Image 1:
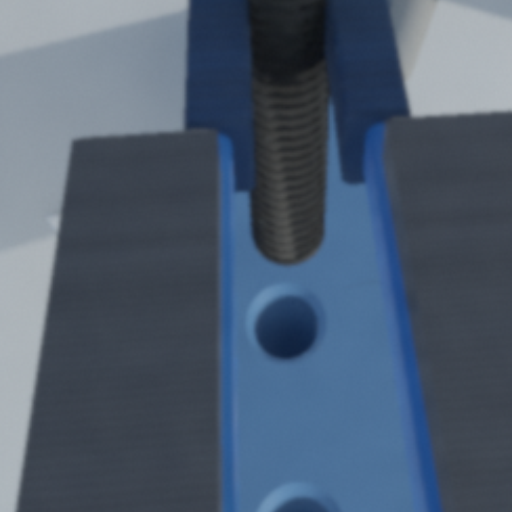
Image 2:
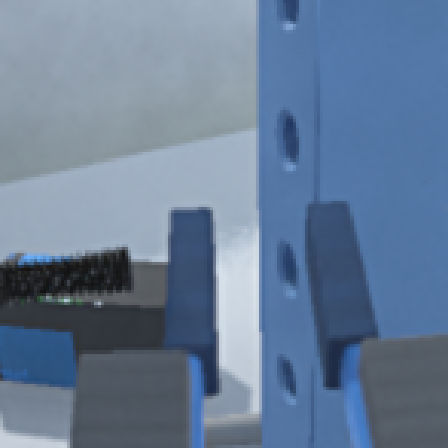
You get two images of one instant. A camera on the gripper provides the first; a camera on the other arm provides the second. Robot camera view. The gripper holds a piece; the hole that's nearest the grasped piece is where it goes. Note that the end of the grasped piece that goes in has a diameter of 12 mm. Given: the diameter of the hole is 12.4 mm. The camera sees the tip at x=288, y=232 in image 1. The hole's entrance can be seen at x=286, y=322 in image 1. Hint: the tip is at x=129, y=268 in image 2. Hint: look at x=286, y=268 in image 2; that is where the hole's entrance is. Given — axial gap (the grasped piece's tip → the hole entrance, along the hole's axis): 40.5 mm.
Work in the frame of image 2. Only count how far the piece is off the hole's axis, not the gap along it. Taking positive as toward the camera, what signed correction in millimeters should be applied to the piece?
-2.4 mm
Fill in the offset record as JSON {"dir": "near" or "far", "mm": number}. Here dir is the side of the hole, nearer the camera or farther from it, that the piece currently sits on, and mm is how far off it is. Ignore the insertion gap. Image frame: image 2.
{"dir": "near", "mm": 2.4}
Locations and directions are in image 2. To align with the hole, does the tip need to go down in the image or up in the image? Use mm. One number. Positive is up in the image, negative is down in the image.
-5.3
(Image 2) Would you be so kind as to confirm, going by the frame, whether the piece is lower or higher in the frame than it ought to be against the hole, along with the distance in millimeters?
Higher, 5.3 mm
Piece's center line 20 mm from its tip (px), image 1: x=287, y=156
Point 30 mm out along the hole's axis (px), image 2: x=173, y=284
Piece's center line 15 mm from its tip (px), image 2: x=68, y=275
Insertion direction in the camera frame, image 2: [0.94, -0.08, 0.34]
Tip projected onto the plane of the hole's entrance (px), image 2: x=286, y=247
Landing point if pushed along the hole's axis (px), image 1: x=288, y=353
